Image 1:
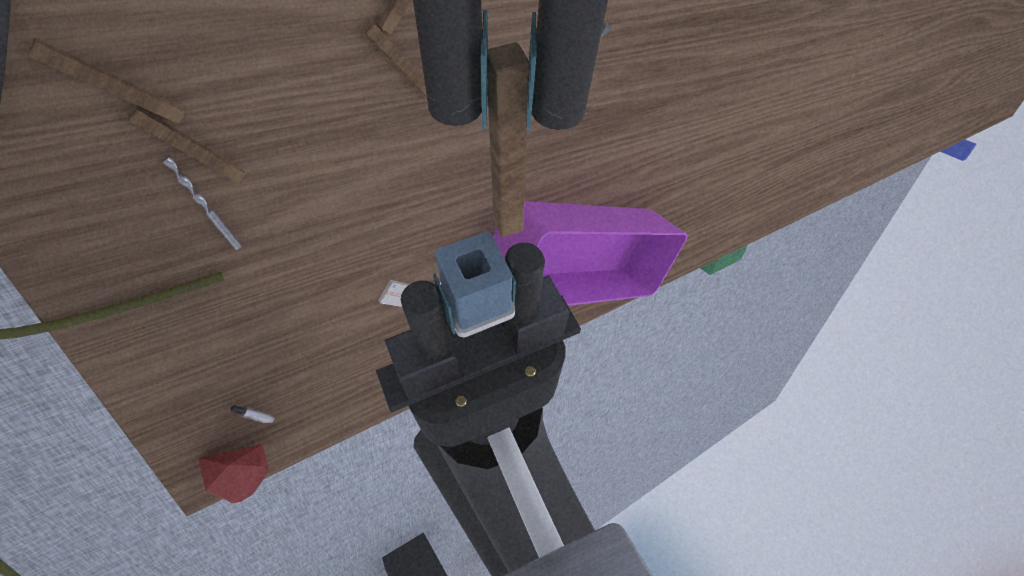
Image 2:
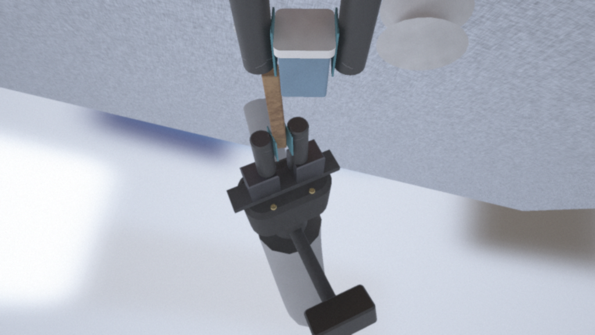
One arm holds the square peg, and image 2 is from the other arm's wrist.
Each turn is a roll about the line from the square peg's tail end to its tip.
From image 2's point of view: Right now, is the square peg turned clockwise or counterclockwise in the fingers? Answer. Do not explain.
clockwise
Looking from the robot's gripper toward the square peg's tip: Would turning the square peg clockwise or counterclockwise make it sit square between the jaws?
clockwise
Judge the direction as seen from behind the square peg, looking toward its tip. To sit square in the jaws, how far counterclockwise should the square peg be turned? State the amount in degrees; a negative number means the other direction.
-21.9
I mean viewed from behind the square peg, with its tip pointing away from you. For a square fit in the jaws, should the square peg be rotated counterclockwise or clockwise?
clockwise
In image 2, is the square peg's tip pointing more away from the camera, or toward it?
toward
